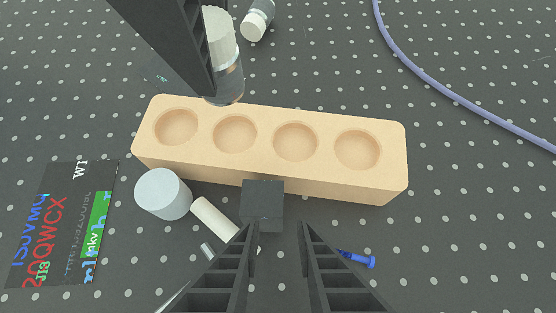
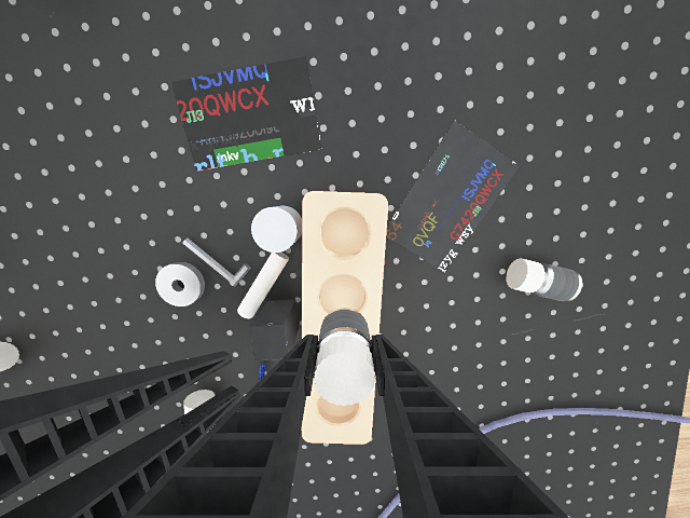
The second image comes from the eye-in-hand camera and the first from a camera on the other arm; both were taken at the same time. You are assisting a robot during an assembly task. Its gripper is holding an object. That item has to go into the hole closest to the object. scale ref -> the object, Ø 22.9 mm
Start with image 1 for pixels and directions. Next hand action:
It's lined up and straight, so push it straight in.
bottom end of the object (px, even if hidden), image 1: [223, 90]
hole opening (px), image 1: [234, 133]
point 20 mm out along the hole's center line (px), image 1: [229, 115]
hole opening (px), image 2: [342, 297]
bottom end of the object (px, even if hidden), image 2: [344, 328]
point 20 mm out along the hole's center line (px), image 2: [342, 310]
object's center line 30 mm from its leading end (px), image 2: [344, 363]
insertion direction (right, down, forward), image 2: [0.00, -0.24, 0.97]
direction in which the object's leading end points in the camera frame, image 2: [0.00, -0.24, 0.97]
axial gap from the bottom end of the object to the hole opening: 41.1 mm
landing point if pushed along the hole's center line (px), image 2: [344, 298]
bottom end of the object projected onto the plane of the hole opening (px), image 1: [235, 131]
